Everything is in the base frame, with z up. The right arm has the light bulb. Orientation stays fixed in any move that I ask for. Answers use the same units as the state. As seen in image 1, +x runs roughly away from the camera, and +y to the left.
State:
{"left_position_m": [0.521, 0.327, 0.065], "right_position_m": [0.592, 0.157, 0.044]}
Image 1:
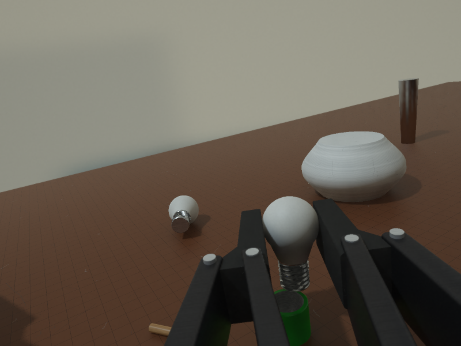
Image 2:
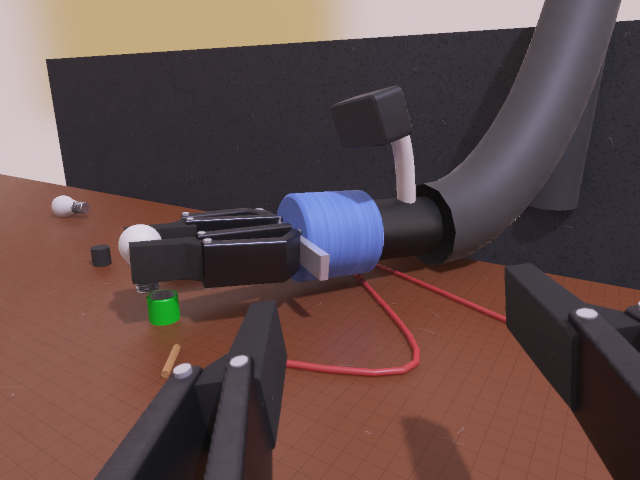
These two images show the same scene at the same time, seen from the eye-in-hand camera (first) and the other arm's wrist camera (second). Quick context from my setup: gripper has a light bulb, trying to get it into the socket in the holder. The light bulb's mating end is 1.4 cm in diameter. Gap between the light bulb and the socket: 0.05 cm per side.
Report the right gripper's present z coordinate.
0.044 m
